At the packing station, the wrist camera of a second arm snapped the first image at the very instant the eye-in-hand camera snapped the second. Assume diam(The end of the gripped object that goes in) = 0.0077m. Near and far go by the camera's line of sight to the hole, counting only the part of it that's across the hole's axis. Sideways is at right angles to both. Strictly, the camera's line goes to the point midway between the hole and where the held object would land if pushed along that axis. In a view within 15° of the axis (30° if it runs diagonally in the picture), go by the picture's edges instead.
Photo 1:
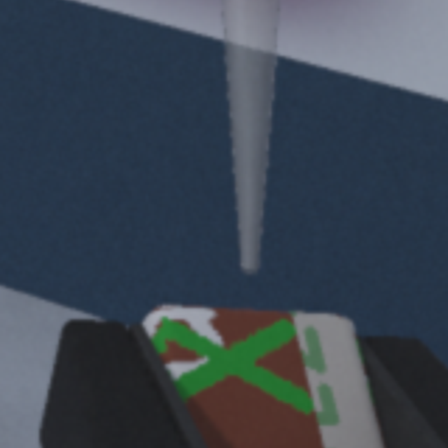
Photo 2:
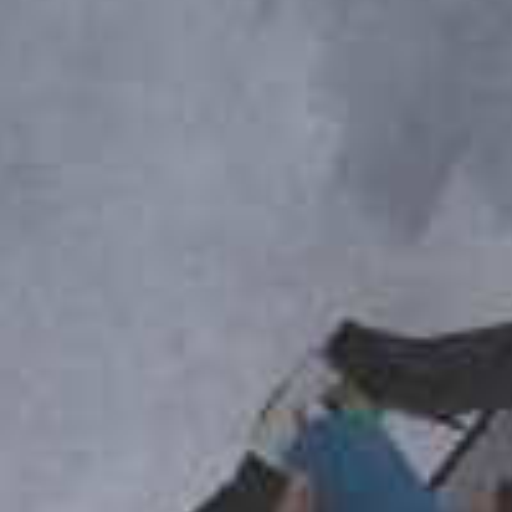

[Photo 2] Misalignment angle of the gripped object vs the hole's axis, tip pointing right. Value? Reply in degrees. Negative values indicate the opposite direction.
-13

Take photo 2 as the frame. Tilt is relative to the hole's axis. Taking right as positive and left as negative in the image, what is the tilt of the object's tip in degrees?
-13°

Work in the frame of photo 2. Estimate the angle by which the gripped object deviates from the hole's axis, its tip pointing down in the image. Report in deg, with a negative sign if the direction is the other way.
-2

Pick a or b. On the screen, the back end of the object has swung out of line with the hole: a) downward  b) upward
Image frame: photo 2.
a

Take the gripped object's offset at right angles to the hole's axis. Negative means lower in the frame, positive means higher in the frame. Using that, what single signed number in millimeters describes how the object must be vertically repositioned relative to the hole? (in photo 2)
-6.2 mm

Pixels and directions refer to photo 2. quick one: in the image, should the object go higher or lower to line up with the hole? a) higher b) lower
b
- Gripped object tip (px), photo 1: (249,271)
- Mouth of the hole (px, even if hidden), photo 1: (236,352)
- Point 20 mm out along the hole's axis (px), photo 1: (201,183)
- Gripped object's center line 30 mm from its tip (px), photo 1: (250,24)
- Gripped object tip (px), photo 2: (308,395)
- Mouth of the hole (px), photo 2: (319,421)
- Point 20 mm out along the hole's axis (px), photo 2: (302,446)
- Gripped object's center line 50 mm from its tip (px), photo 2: (348,476)
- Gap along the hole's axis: 11.9 mm
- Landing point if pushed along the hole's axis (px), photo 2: (318,383)
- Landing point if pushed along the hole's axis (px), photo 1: (272,372)

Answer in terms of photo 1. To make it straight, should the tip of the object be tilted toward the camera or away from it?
The tip should be tilted 7° toward the camera.
